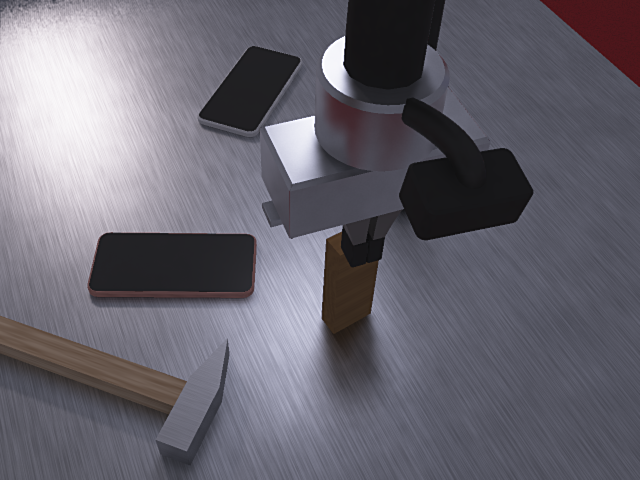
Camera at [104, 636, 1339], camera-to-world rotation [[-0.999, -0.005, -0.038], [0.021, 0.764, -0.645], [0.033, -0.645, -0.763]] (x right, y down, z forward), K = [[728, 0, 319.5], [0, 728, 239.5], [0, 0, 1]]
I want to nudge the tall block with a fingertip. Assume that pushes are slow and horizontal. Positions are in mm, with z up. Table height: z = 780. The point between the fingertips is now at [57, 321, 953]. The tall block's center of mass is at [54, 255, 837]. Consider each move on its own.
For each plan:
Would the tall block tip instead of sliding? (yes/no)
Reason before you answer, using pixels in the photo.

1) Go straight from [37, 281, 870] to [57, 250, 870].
Center of mass: [350, 278]
Path: [374, 279] to [347, 249]
The push is 90 mm up, and the edge of the base is 10 mm past the center of mass.
Tipping takes table friction over about 0.1, and most tables have more.
Answer: yes

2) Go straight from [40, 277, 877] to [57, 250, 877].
Center of mass: [350, 278]
Path: [371, 270] to [348, 244]
The push is 97 mm up, and the edge of the base is 10 mm past the center of mass.
Tipping takes table friction over about 0.1, and most tables have more.
Answer: yes
